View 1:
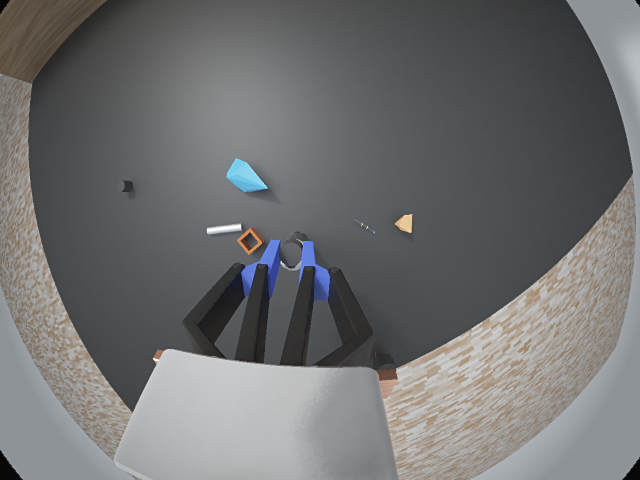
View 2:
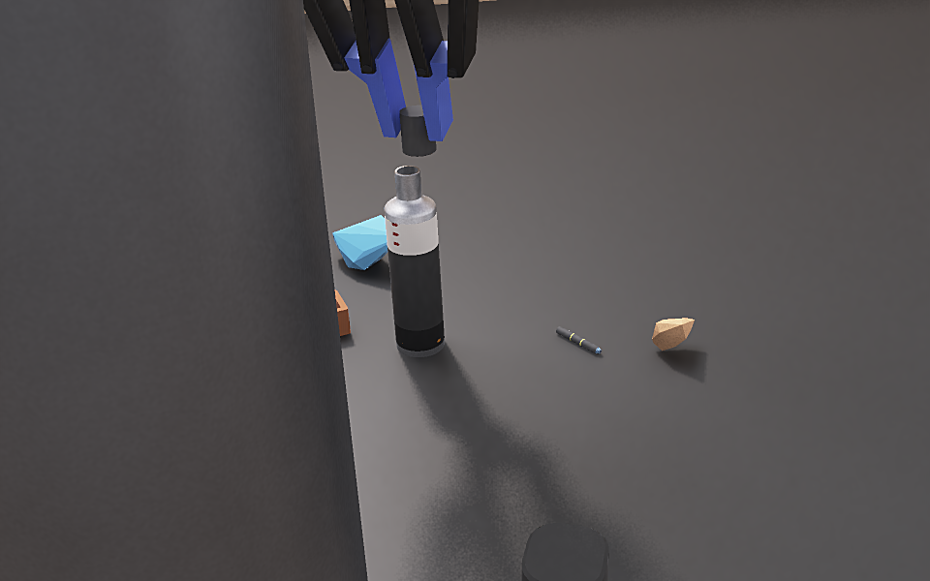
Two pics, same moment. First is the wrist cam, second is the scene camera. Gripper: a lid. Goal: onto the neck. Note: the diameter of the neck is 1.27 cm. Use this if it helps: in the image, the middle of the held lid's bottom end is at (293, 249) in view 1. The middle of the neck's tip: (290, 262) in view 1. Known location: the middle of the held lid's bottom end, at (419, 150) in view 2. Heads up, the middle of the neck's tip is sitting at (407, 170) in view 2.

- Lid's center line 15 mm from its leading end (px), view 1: (291, 252)
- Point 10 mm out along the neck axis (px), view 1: (289, 265)
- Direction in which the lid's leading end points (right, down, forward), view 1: [-0.04, -0.11, 0.99]
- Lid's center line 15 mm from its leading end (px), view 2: (417, 121)
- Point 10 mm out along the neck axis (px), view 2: (405, 151)
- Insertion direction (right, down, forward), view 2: [0.04, 0.86, 0.50]
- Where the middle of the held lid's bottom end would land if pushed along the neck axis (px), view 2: (420, 161)
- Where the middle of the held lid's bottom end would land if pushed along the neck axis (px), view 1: (293, 247)
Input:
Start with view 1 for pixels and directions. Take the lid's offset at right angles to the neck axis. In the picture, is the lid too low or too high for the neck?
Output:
It's too high in the picture.
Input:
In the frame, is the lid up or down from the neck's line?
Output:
It's up from the line in the frame.
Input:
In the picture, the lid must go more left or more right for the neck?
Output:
More left
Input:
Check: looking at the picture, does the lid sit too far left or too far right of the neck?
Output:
Too far right
